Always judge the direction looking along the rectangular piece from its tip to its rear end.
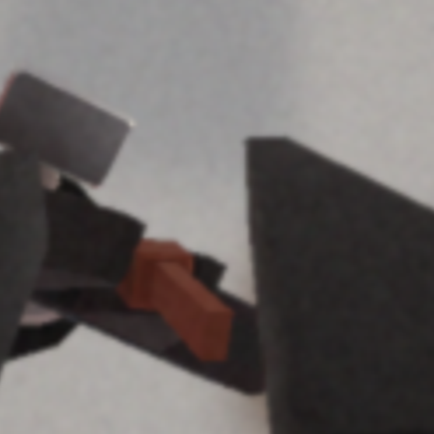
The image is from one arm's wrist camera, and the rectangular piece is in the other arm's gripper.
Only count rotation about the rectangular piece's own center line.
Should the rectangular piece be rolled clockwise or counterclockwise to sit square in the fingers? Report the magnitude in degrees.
Clockwise, 22°
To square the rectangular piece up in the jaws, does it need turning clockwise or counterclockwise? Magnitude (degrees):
Clockwise, 22°
